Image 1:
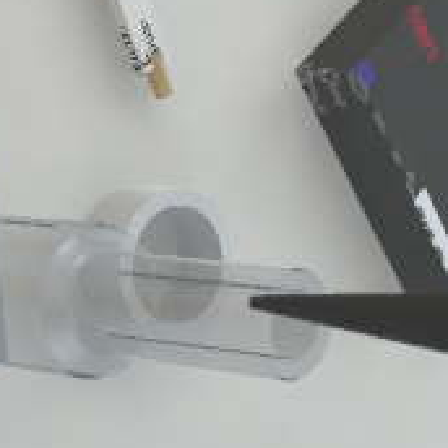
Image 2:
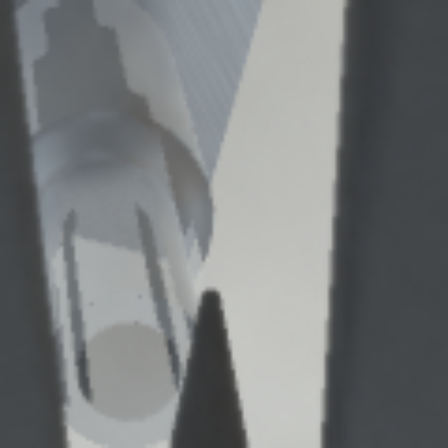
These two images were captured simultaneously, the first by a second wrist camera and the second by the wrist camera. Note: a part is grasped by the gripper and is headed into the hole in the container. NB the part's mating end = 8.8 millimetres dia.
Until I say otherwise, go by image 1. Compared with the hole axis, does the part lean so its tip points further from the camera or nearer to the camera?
Nearer
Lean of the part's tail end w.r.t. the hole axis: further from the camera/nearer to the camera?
Further
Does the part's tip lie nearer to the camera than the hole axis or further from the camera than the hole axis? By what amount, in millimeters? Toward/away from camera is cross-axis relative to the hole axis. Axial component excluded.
10 mm nearer
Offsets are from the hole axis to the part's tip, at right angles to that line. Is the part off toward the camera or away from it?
toward
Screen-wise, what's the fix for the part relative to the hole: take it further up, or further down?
Take it further down on the screen.
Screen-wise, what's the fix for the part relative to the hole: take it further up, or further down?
Take it further down on the screen.
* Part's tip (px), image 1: [252, 302]
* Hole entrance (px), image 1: [295, 325]
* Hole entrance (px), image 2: [129, 372]
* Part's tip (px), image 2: [210, 297]
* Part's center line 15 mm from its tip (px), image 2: [209, 399]
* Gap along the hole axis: 1 mm
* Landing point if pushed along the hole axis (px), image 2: [209, 291]
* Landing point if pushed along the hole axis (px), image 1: [245, 301]
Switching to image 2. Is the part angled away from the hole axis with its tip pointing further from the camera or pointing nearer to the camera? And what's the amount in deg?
9° nearer
